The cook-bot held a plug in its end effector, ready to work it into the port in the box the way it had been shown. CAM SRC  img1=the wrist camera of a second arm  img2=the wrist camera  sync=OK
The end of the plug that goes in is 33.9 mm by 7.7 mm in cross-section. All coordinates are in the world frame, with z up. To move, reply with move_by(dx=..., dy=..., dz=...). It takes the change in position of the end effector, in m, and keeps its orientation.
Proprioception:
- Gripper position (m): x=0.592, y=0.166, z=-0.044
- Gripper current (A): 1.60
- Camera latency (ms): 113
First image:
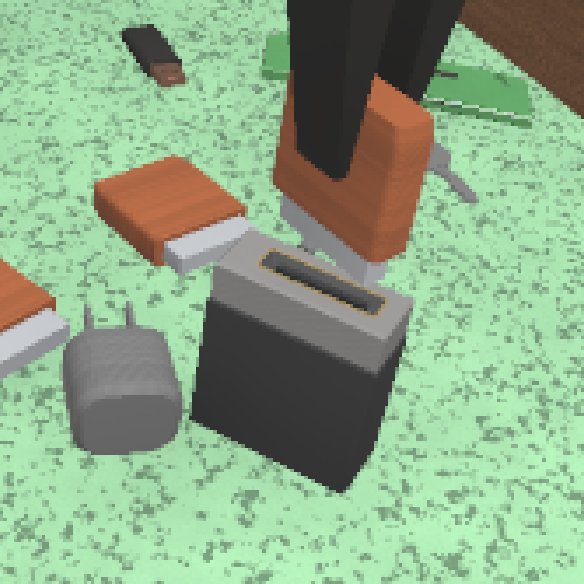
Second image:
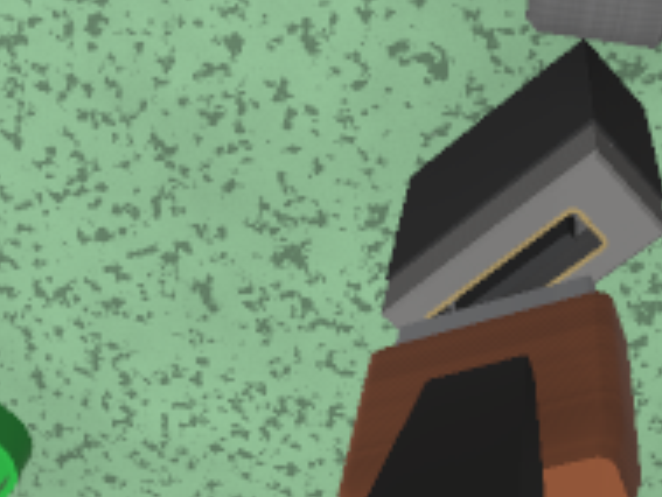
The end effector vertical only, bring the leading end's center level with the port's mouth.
move_by(dx=0.000, dy=0.000, dz=-0.014)
